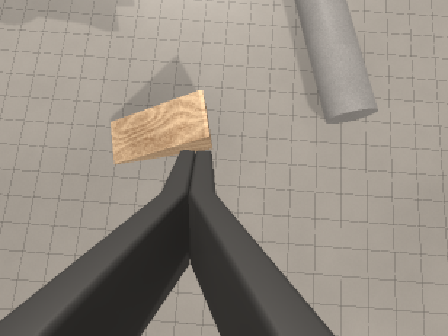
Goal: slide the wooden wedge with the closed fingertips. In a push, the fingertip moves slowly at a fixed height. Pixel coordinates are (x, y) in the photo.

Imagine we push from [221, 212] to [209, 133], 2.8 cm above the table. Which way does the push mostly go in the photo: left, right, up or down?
up

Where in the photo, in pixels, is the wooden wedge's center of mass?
[172, 129]

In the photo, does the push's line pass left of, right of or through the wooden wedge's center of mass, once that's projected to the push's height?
Right of it

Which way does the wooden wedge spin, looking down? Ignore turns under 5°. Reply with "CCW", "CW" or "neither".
CCW
